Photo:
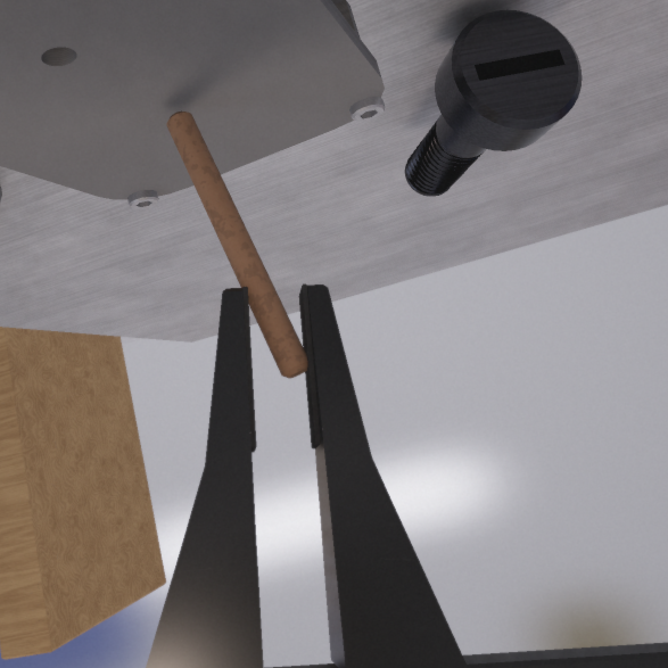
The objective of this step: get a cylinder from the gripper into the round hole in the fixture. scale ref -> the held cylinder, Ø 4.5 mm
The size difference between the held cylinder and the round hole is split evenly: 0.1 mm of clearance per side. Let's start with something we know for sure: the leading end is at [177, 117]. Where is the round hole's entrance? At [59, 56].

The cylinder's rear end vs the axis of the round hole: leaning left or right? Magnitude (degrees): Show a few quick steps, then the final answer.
Leading end at [177, 117]
30 mm back along its center line: [252, 275]
If it were straight, that would be at [217, 292]
The difference has a component of 35.4 px right
At about 6.55 px/mm, that's 35.4 / 6.55 = 5.4 mm
Its rear end leans asin(5.4 / 30) = 10° that way, so its leading end points left
=> Right, 10°

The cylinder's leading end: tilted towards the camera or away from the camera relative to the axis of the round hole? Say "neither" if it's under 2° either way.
Away

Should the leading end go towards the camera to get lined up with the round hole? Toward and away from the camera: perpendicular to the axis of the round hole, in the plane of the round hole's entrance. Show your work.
Leading end at [177, 117], round hole at [59, 56]
Gap along the axis ≈ 2.0 mm
Pushed straight in, it lands at [175, 105]
Its miss has a component of 67.8 px away from the camera
Scale that way ≈ 3.27 px/mm
Offset = 67.8 / 3.27 = 20.7 mm
=> Yes

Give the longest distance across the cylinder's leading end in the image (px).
18 px

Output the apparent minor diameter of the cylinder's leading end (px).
9 px

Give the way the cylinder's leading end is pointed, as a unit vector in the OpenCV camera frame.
[-0.40, -0.85, 0.33]

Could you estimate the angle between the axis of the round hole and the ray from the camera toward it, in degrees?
59°

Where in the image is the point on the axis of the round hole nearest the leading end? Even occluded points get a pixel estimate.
[61, 70]
